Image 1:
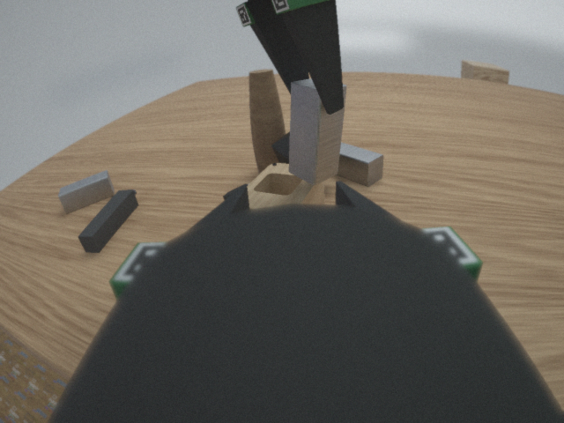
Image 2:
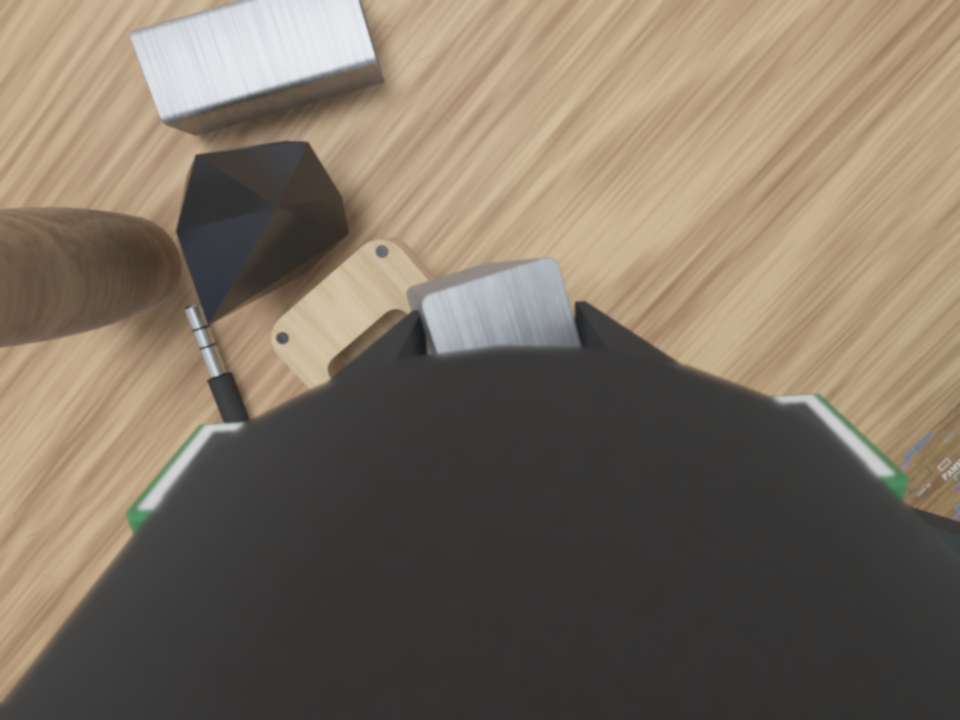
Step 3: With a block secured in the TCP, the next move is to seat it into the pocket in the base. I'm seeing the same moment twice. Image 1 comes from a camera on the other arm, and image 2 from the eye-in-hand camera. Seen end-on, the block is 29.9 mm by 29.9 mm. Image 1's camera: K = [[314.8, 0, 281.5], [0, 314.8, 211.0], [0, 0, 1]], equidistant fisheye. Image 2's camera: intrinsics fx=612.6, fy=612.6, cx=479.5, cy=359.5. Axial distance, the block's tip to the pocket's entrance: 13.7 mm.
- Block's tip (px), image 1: (313, 172)
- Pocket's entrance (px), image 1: (278, 183)
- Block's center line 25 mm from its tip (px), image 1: (315, 144)
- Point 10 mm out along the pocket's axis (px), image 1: (277, 173)
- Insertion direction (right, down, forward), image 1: [0.10, 0.83, 0.54]
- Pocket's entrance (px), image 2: (393, 373)
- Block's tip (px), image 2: (462, 318)
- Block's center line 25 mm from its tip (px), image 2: (473, 325)
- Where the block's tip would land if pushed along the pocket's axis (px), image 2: (460, 312)
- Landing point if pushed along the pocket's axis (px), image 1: (313, 187)
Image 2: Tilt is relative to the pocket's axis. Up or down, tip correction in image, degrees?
Up 4°
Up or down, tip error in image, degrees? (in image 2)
Down 4°
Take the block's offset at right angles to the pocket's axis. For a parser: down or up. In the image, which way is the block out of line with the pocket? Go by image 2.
up
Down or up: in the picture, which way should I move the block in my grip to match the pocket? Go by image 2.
down
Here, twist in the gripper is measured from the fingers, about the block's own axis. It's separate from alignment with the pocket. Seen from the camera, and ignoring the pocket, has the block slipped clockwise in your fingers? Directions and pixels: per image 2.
No
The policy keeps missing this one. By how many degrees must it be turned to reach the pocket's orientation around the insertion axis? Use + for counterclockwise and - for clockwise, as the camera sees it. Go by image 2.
23°
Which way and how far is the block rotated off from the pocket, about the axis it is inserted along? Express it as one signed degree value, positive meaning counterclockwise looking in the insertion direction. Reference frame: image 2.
-23°
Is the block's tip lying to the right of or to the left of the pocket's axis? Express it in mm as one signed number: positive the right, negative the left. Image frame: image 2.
+24.0
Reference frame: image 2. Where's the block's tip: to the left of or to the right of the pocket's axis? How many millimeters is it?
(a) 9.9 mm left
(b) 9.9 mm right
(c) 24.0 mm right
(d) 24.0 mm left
c
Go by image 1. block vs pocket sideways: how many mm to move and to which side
29.6 mm, left
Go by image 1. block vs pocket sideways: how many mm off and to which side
29.6 mm, right
